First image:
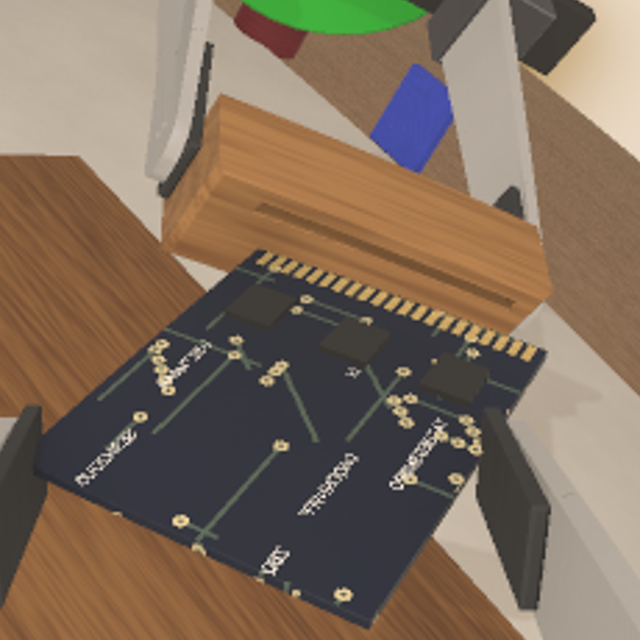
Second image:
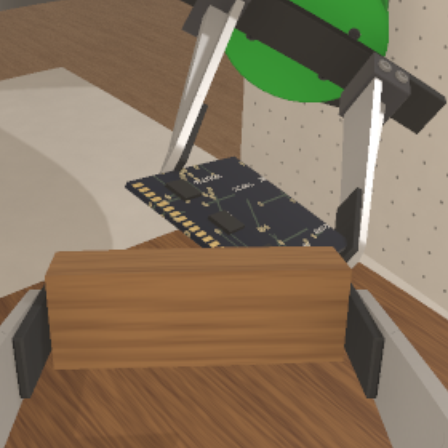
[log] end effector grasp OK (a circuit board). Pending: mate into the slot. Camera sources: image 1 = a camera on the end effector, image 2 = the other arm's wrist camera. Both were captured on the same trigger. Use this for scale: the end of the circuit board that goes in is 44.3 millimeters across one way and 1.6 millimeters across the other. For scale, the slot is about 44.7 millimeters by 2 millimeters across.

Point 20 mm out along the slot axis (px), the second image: (183, 240)
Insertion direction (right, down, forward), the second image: [0.06, 0.40, -0.91]

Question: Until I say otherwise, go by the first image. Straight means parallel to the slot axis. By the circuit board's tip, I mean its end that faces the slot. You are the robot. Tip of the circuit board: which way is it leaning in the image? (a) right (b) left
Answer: a

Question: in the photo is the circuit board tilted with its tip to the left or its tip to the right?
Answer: right
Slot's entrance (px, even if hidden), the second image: (186, 267)
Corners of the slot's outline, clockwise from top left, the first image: (262, 203), (516, 302), (508, 309), (255, 212)

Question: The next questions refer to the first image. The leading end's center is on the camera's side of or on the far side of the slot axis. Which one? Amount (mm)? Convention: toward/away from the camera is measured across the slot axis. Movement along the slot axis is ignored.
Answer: Camera's side, 3.7 mm

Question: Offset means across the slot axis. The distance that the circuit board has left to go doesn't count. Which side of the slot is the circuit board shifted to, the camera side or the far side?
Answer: The camera side, 3.7 mm.

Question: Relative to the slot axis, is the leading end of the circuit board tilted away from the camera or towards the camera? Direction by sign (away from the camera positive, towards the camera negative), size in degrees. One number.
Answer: 21

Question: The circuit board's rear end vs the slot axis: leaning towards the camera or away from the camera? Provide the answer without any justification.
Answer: Towards
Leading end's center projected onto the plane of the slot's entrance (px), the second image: (198, 254)

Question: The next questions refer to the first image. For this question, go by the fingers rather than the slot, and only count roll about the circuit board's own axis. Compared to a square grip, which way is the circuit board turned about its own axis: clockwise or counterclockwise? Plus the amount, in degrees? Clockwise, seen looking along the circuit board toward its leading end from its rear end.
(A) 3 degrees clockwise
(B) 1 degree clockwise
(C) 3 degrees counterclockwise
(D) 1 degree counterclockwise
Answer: A
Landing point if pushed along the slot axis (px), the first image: (390, 241)
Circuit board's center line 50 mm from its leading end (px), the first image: (204, 514)
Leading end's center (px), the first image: (397, 300)
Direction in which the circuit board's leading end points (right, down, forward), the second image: [-0.51, 0.32, -0.80]
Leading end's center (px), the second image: (195, 239)
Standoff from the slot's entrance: 11.5 mm
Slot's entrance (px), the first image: (393, 258)

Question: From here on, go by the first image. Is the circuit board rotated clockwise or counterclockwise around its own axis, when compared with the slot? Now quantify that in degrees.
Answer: Counterclockwise, 29 degrees

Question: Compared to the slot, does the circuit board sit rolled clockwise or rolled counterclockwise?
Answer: Counterclockwise
